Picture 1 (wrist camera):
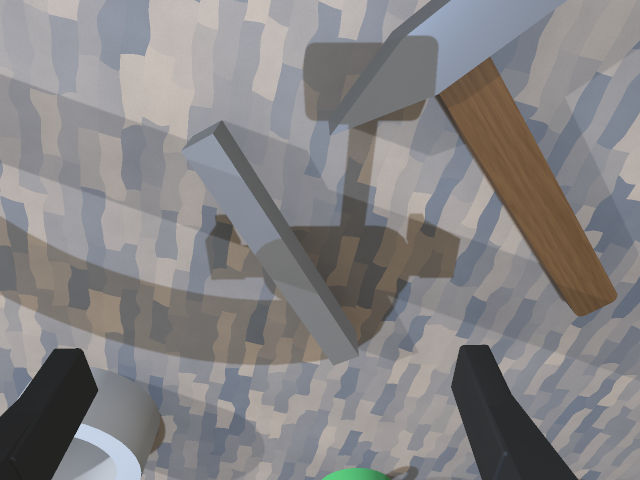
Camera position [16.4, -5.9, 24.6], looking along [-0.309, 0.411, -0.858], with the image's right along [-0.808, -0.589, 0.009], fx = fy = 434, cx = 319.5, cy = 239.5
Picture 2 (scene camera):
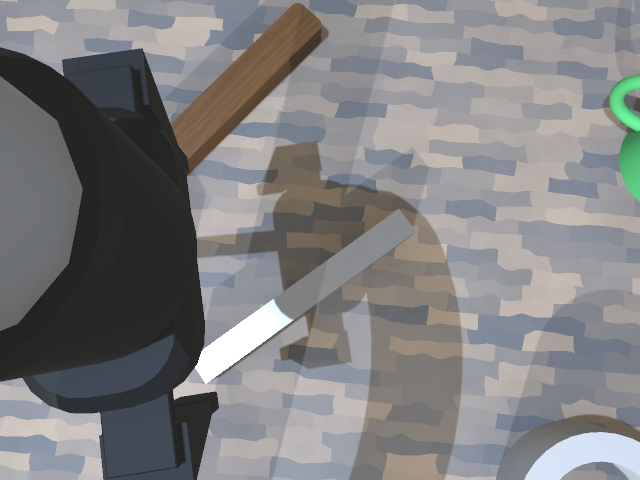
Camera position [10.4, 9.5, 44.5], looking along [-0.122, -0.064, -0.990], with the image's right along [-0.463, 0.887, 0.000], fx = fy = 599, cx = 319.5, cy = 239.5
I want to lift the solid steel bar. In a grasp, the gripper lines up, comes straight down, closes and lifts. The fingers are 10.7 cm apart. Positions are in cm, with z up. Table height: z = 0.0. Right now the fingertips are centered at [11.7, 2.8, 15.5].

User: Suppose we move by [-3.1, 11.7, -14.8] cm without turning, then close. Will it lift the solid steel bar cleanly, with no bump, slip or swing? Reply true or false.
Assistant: false
